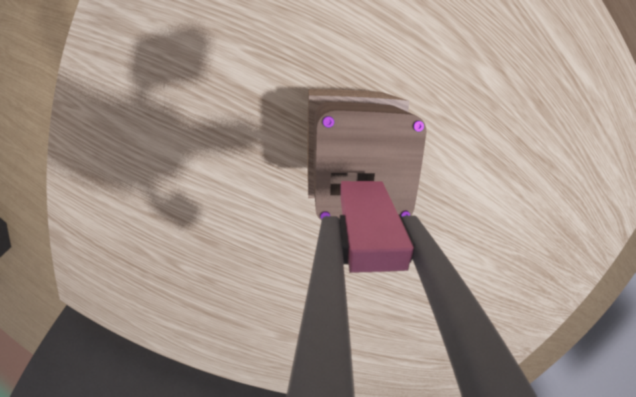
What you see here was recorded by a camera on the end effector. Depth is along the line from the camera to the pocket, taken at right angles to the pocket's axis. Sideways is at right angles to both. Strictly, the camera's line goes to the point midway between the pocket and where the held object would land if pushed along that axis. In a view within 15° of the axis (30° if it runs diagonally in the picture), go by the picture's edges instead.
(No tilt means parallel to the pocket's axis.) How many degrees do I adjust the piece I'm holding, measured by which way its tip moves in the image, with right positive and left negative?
-3°

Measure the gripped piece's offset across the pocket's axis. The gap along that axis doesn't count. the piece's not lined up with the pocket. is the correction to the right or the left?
to the left

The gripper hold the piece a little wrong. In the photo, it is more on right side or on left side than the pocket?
Right side

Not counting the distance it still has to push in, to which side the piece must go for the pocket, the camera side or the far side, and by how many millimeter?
To the far side, 2 mm.
